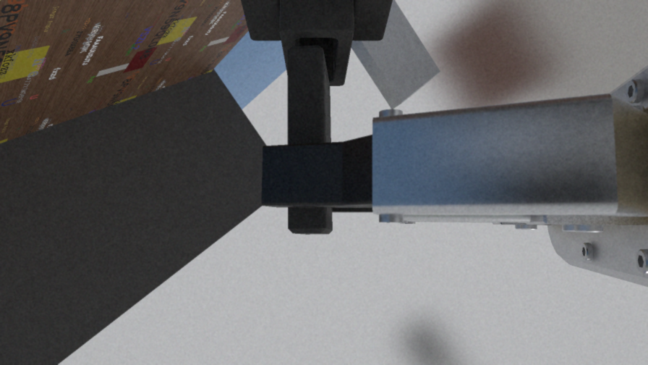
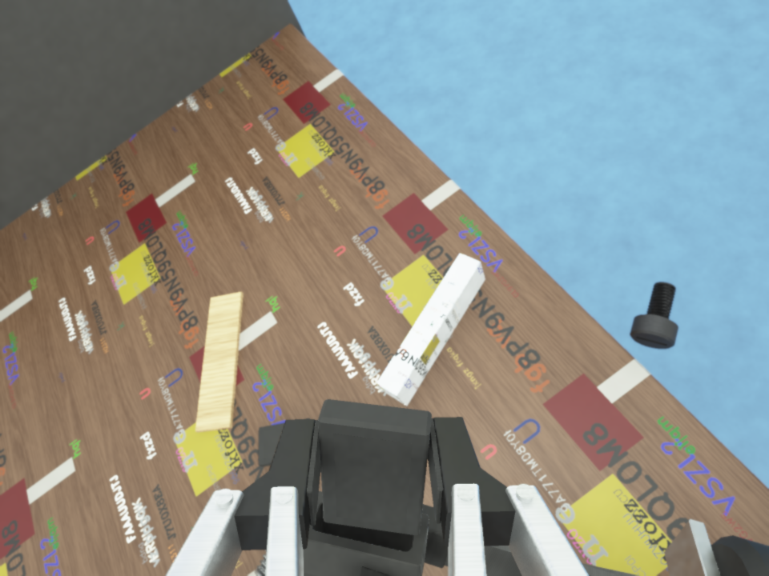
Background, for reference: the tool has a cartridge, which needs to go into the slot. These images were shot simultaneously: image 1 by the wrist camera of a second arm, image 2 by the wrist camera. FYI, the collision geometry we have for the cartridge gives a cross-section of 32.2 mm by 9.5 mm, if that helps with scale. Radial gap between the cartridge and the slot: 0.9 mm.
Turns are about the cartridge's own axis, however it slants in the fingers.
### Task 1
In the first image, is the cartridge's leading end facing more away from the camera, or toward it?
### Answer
Away

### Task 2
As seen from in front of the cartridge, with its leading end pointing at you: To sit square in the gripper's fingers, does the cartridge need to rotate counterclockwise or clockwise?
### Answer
Clockwise

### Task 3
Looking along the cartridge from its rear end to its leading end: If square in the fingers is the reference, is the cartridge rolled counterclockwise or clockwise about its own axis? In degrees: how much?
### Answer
Clockwise, 9°
